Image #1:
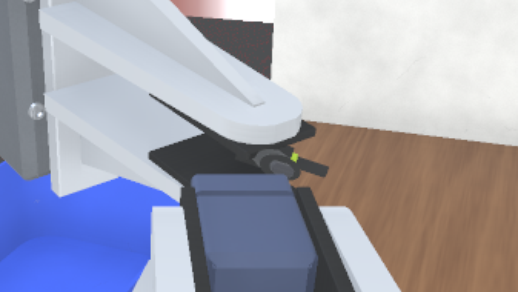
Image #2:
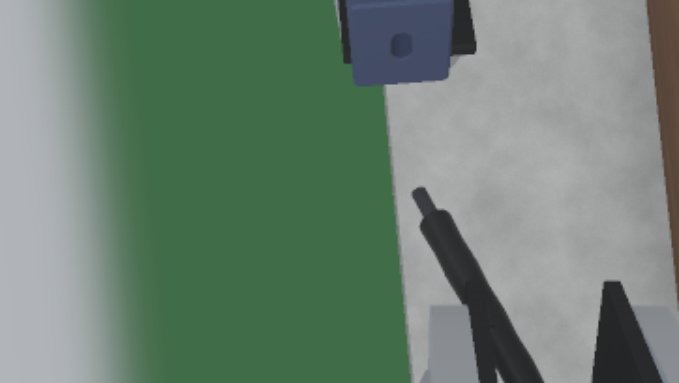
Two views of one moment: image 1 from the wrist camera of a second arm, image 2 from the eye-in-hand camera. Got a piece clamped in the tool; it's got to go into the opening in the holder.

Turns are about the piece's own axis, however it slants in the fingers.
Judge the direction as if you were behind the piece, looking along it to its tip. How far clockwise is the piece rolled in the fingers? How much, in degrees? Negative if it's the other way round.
-16

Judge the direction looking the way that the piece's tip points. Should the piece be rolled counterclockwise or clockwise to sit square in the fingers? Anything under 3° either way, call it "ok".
Clockwise

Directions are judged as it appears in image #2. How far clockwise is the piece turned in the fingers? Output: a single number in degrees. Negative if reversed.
-16

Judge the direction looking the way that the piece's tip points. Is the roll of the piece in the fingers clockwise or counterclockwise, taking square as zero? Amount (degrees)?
Counterclockwise, 16°
